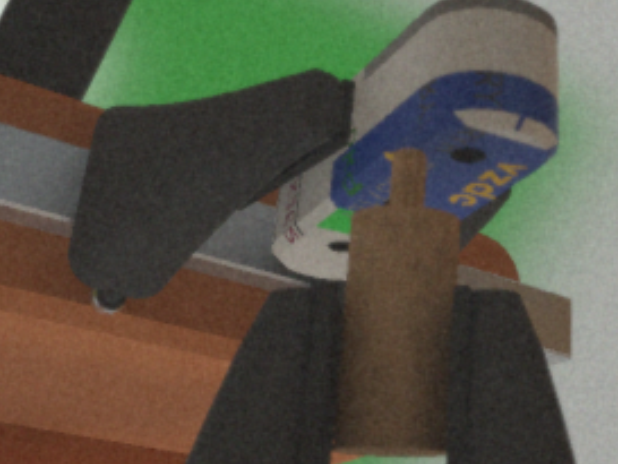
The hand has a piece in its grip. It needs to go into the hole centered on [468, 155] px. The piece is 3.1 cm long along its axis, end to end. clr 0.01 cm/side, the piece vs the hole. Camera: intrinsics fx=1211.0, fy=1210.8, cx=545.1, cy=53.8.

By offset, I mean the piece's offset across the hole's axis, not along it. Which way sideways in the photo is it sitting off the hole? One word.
left

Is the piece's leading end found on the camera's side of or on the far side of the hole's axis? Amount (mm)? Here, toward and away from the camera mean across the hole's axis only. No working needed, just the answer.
2.5 mm to the camera's side

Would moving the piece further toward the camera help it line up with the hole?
No

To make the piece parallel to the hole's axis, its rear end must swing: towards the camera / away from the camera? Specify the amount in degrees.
8° towards

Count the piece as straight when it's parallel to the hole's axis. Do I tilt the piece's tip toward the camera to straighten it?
No.

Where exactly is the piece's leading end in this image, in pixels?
[410, 152]

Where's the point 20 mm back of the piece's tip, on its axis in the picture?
[398, 342]

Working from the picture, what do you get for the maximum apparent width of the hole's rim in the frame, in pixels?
36

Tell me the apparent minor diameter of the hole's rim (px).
16

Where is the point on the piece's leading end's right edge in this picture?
[424, 153]

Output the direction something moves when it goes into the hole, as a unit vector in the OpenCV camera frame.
[0.00, -0.86, 0.52]

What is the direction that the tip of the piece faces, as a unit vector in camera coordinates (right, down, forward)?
[0.02, -0.92, 0.39]

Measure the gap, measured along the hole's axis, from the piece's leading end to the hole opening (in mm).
1.2

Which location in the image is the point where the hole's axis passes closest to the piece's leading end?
[468, 165]

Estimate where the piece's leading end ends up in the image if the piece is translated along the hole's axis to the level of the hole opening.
[410, 142]
